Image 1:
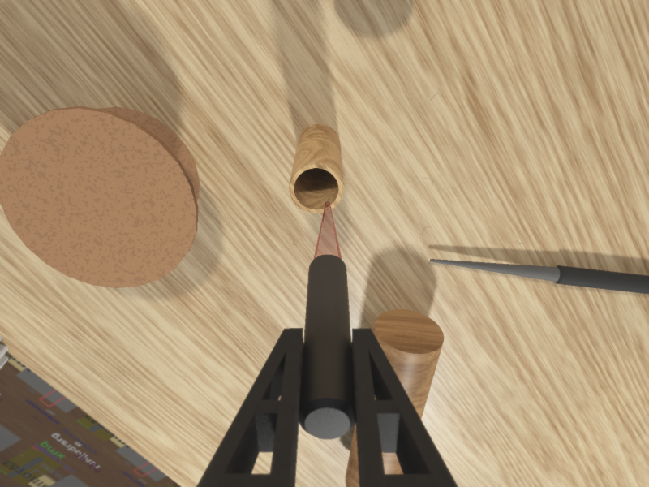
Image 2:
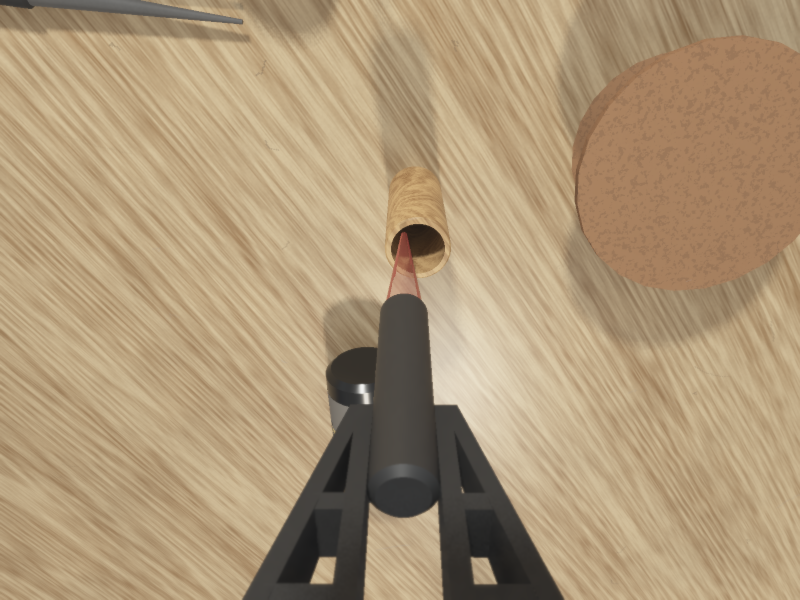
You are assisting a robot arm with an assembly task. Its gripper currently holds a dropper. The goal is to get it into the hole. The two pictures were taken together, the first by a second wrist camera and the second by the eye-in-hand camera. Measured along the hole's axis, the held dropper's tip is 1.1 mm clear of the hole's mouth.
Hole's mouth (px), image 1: (316, 189)
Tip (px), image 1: (327, 203)
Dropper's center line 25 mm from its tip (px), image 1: (327, 243)
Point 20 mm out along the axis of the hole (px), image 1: (314, 218)
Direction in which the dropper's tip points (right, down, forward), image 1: [0.00, -0.47, 0.88]
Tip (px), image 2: (404, 235)
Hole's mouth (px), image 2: (417, 249)
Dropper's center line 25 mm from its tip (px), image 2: (403, 282)
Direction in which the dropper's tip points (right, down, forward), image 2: [0.00, -0.47, 0.88]
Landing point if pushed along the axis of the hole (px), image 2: (404, 233)
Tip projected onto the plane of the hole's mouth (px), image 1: (327, 202)
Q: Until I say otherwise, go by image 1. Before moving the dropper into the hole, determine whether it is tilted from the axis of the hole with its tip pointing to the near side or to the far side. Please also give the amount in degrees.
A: 0.0°
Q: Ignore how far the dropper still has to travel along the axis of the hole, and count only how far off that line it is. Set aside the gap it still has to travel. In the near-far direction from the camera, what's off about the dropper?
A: It's too far from the camera.
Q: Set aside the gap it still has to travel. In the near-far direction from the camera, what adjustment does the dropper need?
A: Move it nearer the camera.
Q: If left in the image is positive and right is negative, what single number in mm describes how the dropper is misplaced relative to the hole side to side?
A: -4 mm
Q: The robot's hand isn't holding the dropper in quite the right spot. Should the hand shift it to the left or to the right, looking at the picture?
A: It should shift it to the left.
